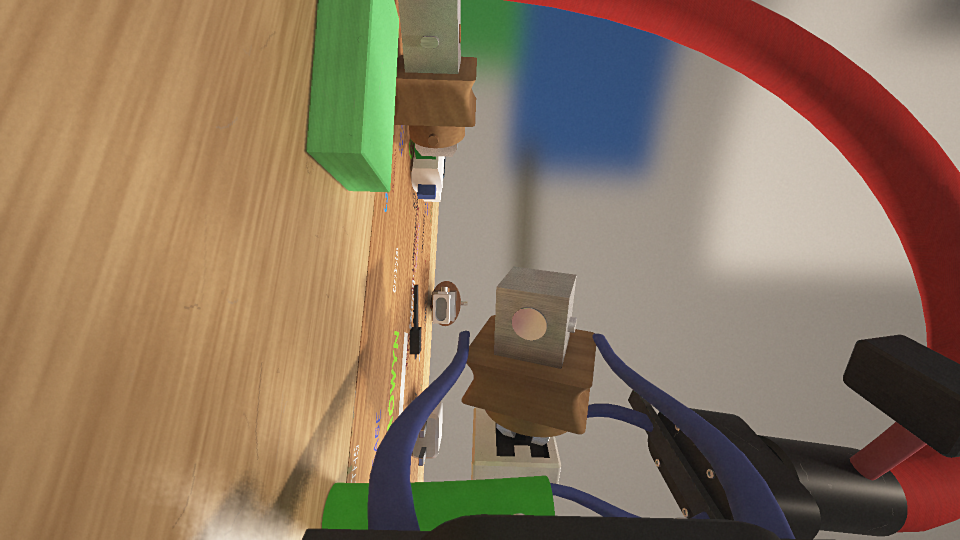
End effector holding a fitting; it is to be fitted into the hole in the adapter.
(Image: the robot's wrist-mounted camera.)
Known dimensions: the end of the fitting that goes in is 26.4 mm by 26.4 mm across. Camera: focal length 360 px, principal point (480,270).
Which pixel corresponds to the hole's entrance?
(520,435)

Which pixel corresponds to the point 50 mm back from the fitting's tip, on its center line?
(533,345)

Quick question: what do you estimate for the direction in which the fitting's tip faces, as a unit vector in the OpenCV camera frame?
[-0.02, 0.94, 0.34]

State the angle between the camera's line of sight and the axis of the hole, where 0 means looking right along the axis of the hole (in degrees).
43.5°

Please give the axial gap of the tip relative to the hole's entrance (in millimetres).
18 mm

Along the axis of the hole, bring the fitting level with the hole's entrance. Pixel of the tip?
(524,450)

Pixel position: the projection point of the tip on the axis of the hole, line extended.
(523,412)

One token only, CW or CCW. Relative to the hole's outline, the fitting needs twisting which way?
CCW

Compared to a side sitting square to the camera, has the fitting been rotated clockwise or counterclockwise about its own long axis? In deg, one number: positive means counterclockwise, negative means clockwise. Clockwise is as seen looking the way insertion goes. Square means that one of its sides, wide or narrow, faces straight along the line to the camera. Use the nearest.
-9.4

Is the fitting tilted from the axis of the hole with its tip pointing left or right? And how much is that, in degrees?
Right, 1.4°

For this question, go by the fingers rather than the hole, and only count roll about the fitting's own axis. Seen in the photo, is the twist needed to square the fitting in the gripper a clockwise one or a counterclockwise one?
It's a counterclockwise twist.

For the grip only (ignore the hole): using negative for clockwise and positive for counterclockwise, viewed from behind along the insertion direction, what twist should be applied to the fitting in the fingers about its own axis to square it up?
19.2°

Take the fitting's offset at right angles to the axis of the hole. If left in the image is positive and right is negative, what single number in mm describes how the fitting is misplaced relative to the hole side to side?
-3 mm

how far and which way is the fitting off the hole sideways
3 mm right

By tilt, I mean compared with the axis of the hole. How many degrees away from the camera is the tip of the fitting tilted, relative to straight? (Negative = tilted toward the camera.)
-2.3°

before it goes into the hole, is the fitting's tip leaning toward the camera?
yes

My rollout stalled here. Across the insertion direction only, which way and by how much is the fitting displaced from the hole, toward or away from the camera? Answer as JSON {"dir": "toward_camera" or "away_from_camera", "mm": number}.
{"dir": "toward_camera", "mm": 10}

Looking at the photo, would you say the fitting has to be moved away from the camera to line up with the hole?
Yes
